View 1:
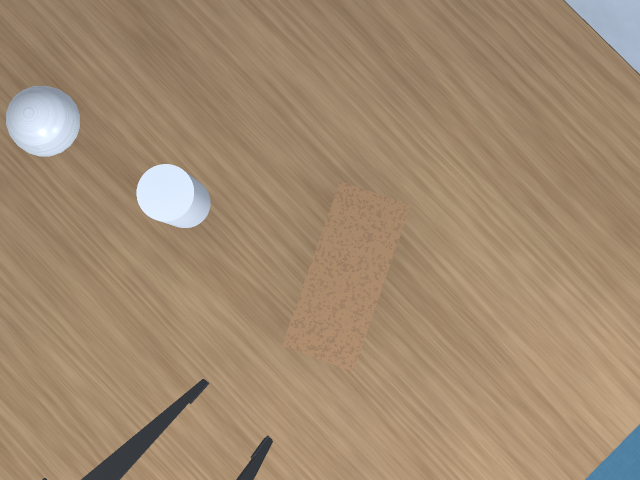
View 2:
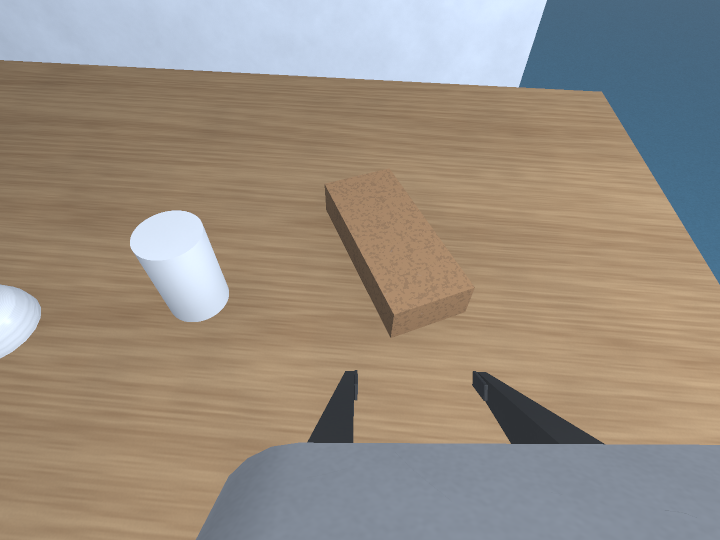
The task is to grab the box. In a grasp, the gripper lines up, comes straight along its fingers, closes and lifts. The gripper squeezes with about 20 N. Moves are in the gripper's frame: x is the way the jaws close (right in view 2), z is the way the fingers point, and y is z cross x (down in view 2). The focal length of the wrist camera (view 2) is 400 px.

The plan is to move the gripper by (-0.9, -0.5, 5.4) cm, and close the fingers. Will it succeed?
No.

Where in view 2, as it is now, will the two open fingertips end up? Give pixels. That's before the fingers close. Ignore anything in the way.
(338, 327) and (423, 328)
